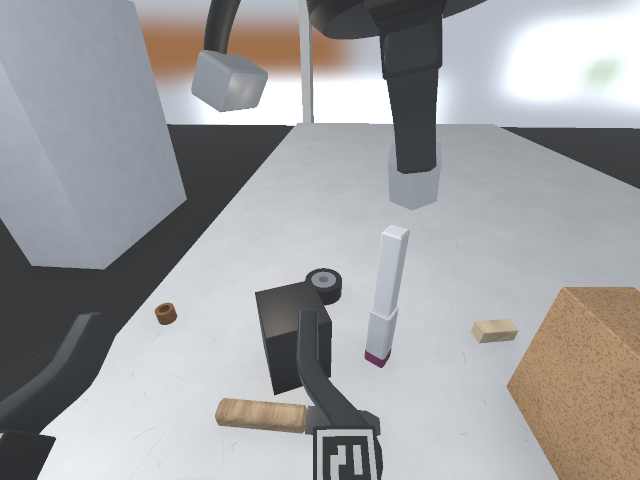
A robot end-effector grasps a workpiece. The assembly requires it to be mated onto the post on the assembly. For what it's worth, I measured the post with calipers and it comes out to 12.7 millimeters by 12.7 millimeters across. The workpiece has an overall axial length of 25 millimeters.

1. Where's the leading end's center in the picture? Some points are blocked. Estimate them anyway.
(413, 192)
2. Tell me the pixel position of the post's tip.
(396, 230)
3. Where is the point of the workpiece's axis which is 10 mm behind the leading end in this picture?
(413, 177)
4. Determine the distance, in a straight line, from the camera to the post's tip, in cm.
17.6 cm
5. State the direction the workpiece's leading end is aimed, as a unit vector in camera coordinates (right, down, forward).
[0.21, 0.62, 0.76]
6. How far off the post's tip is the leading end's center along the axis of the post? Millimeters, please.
25.2 mm
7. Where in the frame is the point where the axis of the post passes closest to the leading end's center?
(402, 189)
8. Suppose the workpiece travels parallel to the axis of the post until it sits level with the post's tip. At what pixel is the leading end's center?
(406, 233)
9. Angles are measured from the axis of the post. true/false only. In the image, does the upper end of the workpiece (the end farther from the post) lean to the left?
true
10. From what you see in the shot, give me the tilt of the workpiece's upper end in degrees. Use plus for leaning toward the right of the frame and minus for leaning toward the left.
-5.8°
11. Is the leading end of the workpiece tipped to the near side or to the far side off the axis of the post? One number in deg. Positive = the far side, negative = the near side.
21.6
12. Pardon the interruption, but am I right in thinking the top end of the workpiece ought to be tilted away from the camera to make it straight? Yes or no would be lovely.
Yes
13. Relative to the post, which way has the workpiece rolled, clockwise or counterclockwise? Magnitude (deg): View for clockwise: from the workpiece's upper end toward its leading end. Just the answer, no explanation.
20.6 degrees counterclockwise
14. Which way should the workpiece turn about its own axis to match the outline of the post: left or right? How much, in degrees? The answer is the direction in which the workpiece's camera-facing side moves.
20.6 degrees left
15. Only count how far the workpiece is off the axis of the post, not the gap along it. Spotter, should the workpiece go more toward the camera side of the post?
No
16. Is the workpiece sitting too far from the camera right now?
No
